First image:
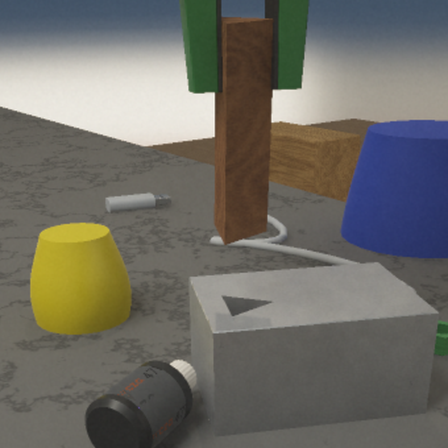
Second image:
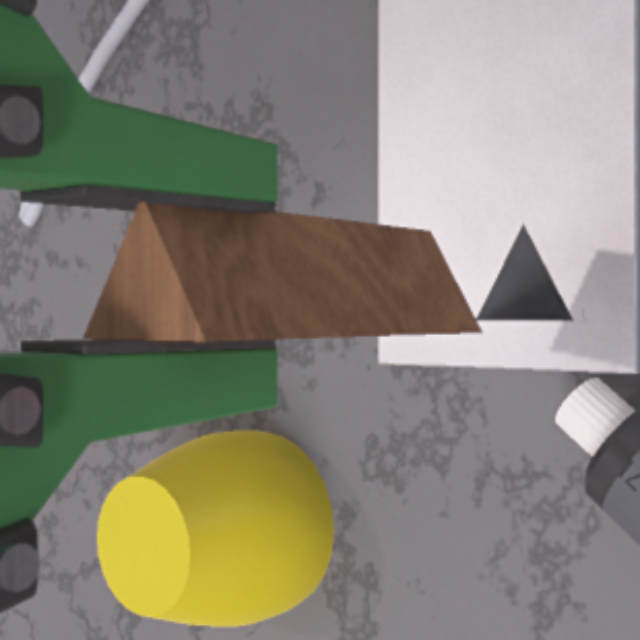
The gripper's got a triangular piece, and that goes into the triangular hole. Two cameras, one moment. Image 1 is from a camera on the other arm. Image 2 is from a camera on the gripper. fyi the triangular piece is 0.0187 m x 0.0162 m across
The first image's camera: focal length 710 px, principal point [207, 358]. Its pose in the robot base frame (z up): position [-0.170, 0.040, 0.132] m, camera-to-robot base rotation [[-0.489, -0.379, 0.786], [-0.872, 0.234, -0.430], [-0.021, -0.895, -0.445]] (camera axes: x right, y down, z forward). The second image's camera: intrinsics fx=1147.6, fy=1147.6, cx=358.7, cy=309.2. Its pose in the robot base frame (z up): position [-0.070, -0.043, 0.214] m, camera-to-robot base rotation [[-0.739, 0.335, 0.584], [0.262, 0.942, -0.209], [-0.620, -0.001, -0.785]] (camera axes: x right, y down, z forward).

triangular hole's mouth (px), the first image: [242, 304]
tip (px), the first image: [235, 233]
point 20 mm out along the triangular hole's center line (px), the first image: [242, 248]
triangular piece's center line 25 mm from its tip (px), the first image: [236, 158]
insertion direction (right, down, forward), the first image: [0.02, 0.90, 0.45]
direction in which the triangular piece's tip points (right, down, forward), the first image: [0.00, 0.85, 0.52]
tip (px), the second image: [430, 298]
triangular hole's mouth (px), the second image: [523, 288]
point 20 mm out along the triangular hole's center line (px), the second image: [460, 286]
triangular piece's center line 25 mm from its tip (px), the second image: [342, 296]
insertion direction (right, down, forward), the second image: [0.62, 0.00, 0.78]
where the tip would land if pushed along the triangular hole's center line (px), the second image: [510, 299]
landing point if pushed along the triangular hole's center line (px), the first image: [235, 302]
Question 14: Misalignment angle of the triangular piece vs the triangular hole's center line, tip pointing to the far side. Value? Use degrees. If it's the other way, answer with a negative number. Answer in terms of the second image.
5
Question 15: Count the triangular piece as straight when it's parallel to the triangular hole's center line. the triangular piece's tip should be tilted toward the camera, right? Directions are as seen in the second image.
yes
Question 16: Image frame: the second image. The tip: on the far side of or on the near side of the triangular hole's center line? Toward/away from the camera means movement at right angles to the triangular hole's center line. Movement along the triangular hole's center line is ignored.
far side
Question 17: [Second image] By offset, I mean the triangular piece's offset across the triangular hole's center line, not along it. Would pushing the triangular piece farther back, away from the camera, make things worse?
Yes
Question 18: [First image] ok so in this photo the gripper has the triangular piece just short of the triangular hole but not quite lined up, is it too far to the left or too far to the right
too far to the left
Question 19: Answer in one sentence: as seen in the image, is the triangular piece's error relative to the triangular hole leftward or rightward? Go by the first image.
Its error is leftward.
